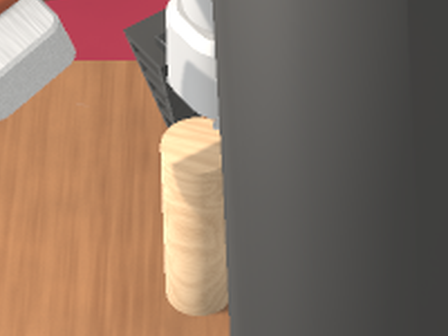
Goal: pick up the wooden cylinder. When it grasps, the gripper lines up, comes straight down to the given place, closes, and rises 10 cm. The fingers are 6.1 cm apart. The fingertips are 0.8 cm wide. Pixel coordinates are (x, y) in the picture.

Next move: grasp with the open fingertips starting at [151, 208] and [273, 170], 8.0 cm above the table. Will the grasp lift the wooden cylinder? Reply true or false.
true
